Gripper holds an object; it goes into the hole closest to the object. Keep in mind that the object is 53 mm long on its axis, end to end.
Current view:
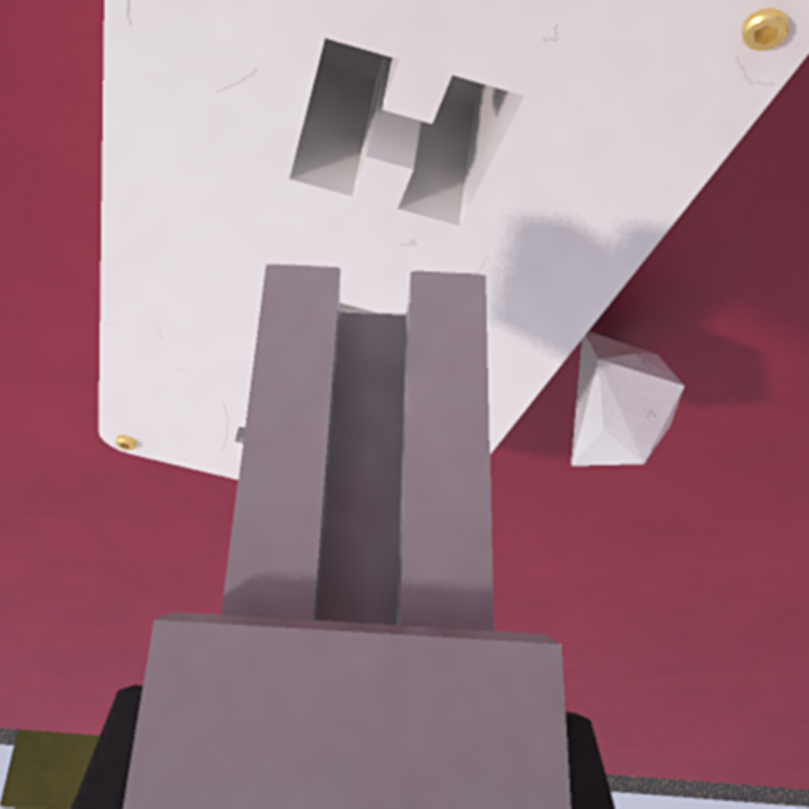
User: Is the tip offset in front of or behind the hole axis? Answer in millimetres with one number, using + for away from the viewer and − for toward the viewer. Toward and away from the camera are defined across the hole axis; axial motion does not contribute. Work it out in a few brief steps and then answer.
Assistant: Tip at (372, 326), hole at (398, 140)
Gap along the axis ≈ 23.7 mm
Pushed straight in, it lands at (400, 166)
Its miss has a component of 24.8 px away from the viewer
Scale that way ≈ 6.26 px/mm
Offset = 24.8 / 6.26 = 4.0 mm
Answer: 4.0

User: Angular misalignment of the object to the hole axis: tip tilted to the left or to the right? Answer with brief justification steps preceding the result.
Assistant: Tip at (372, 326)
30 mm back along its center line: (358, 600)
If it were straight, that would be at (326, 595)
The difference has a component of 32.4 px to the right
At about 11.13 px/mm, that's 32.4 / 11.13 = 2.9 mm
Its tail end leans asin(2.9 / 30) = 6° that way, so its tip points to the left
Answer: Left

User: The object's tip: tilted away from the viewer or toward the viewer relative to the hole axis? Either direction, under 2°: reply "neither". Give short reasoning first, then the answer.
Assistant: If it were straight, the object would be seen about 55° from end-on
It's seen about 55° from end-on
Its tail end leans 55 - 55 = 0°
Answer: neither

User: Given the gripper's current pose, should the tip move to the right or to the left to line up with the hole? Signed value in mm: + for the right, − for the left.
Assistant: -0.7

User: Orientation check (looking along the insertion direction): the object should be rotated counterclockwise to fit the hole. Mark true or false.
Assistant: False

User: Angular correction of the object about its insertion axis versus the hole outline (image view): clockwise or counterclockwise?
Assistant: clockwise

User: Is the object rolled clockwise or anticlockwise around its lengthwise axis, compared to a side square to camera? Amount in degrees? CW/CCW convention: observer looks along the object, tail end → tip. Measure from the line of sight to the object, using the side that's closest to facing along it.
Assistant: 0°

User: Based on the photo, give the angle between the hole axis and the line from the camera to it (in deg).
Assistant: 44

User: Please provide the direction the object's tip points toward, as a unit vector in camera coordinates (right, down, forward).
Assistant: [0.06, -0.85, 0.52]

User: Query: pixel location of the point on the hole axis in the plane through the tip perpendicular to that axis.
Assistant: (369, 303)
